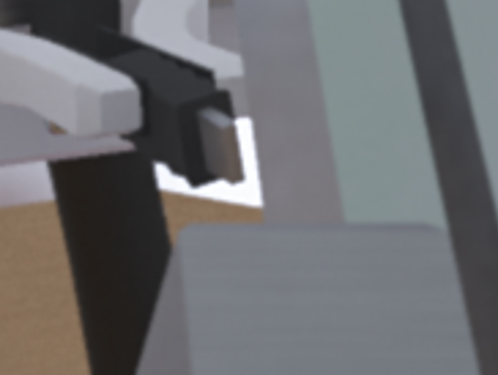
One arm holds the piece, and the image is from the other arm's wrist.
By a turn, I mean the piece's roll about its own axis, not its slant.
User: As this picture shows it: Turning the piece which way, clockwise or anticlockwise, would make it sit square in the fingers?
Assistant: Clockwise

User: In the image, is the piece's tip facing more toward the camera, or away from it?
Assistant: Toward
